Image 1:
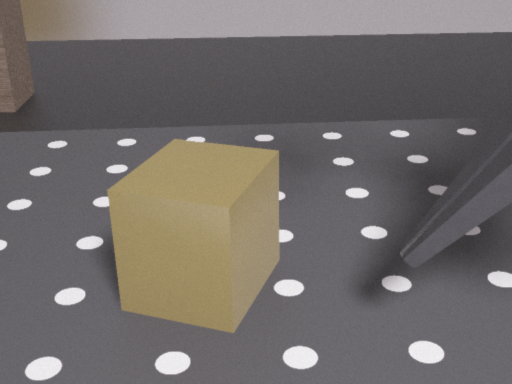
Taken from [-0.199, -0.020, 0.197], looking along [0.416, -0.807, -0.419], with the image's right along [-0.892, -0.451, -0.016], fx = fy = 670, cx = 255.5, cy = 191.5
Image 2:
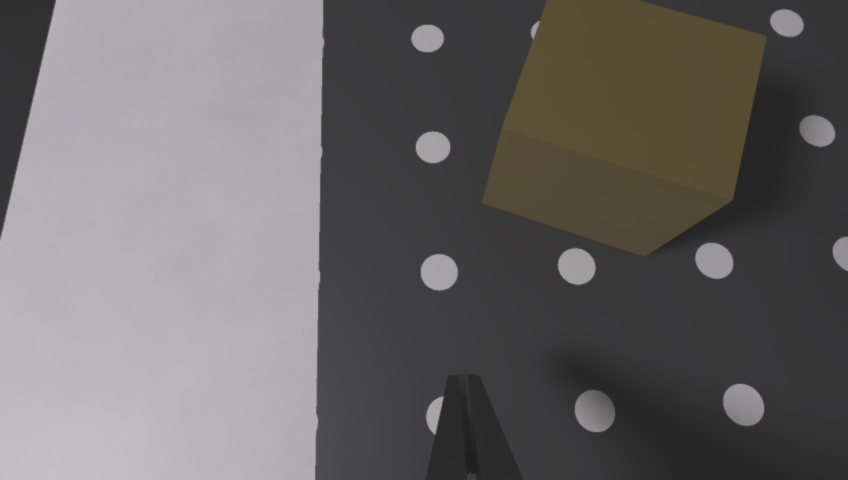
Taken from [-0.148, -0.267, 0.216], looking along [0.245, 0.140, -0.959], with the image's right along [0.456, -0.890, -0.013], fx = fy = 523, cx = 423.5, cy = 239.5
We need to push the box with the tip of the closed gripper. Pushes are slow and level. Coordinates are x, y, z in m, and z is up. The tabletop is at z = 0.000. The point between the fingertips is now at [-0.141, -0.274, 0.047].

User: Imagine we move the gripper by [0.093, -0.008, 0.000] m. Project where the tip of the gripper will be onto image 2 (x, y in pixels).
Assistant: [599, 151]

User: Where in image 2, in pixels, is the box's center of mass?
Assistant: [604, 131]

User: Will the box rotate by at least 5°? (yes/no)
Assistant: no

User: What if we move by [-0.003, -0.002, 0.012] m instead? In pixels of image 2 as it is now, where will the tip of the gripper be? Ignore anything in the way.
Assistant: [467, 392]

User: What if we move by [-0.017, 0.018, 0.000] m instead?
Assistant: [385, 404]

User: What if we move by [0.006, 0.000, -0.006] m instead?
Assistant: [470, 364]

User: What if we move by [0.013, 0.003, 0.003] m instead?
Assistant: [473, 337]

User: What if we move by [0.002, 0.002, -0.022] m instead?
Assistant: [456, 374]
